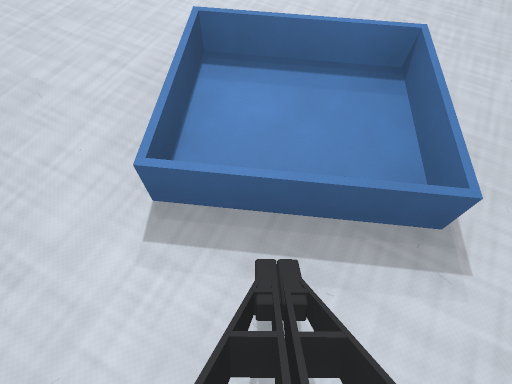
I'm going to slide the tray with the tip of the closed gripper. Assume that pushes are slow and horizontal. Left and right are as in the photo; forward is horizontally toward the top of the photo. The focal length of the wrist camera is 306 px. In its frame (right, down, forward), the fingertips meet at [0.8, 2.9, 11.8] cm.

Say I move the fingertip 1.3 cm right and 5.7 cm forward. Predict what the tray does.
It slides along with almost no turn.
